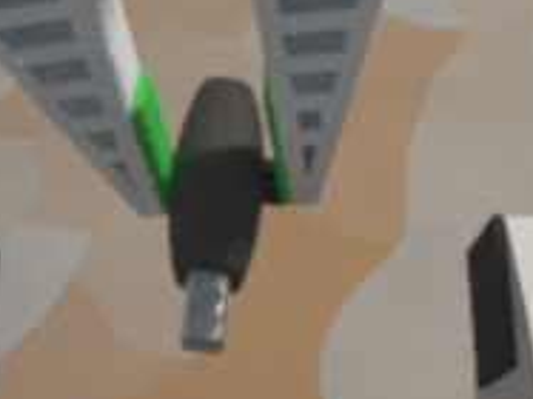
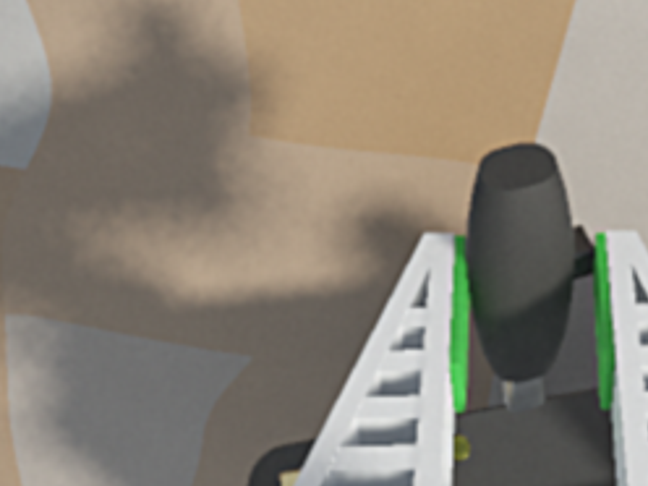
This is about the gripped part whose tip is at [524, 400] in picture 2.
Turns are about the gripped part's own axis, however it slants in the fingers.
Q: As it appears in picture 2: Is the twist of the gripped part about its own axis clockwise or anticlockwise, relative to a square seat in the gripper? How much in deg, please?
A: 19 deg anticlockwise
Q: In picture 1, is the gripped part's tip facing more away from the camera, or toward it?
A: Toward
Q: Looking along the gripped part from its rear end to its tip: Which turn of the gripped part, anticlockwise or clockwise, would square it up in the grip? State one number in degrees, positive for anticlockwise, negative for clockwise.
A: -19
